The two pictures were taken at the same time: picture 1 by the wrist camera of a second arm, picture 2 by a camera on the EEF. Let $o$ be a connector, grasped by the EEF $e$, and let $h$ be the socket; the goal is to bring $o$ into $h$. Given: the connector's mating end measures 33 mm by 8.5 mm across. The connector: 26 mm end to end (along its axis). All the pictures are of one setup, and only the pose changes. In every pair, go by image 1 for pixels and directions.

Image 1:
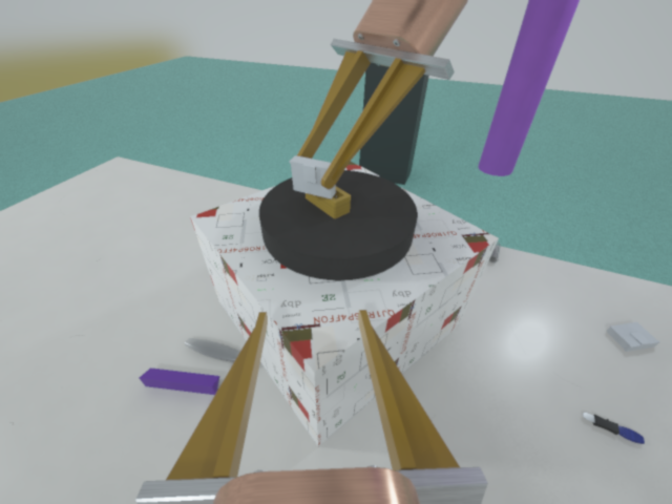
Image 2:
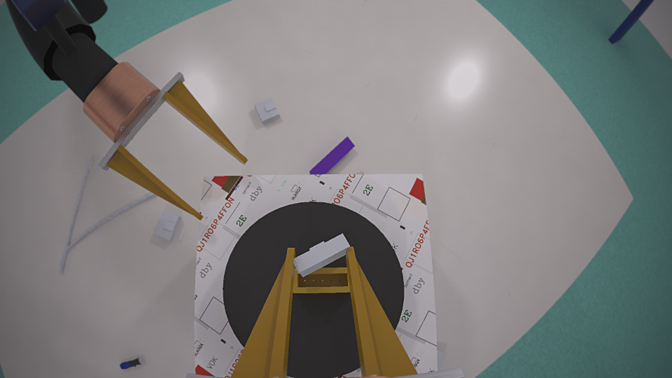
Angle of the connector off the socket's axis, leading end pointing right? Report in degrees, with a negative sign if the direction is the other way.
2
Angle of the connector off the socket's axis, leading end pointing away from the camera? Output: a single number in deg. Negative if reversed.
3
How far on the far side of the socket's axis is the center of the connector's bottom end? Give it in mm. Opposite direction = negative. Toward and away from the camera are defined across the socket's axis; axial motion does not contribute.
-8
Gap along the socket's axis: 2 mm

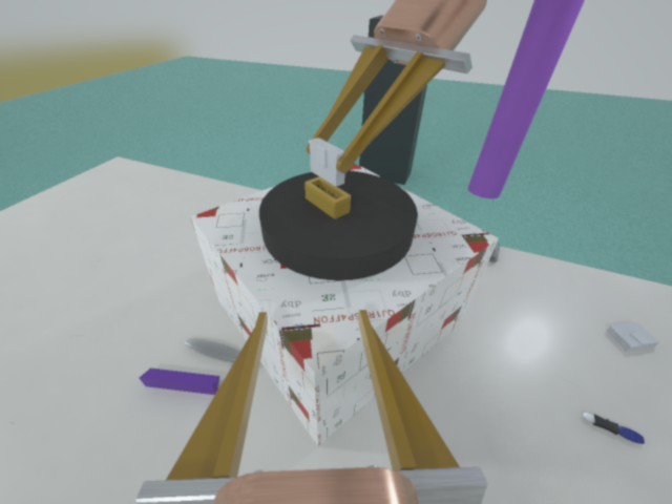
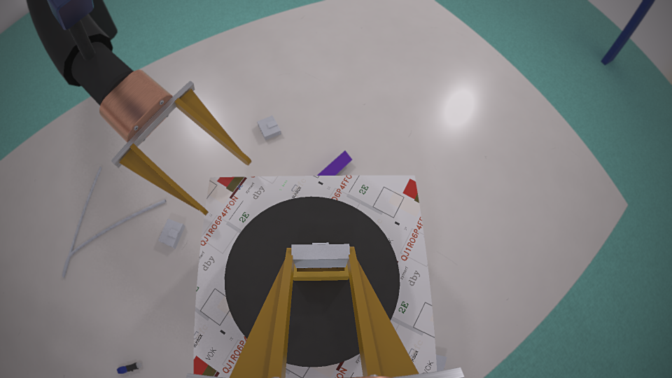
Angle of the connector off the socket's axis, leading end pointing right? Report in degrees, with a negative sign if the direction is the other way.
0
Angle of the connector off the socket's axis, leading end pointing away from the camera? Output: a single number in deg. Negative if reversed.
0
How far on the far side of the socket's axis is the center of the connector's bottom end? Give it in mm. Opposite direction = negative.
0
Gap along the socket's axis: 11 mm

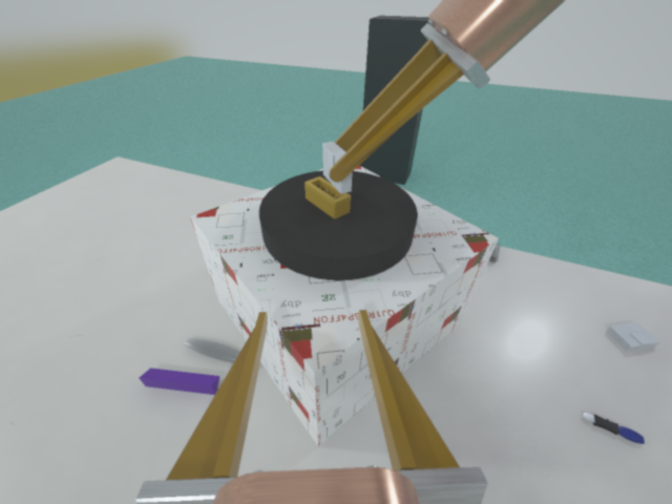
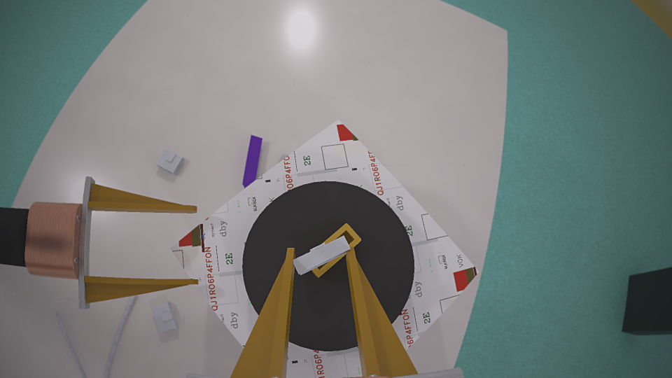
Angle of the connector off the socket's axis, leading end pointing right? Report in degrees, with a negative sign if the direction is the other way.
0
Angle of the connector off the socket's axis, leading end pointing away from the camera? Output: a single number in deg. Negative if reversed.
0
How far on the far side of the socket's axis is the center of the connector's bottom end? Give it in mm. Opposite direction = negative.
-10
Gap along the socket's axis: 11 mm

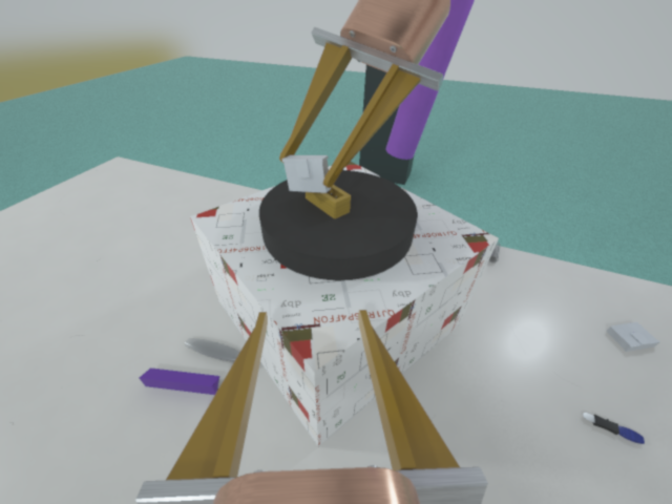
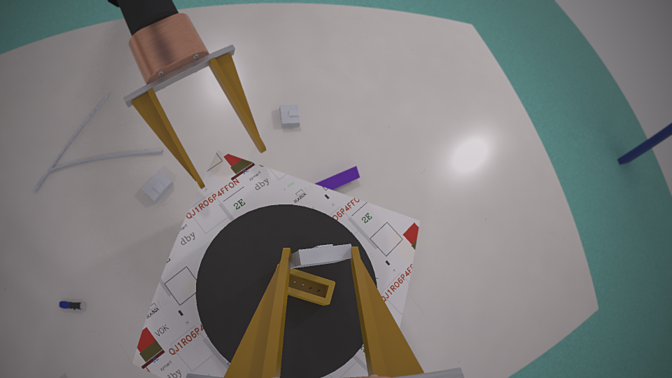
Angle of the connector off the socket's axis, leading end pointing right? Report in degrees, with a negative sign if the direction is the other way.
7
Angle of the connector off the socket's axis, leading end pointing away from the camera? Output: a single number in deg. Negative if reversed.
-9
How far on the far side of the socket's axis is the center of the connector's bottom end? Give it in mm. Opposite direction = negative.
-10
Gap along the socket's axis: 5 mm
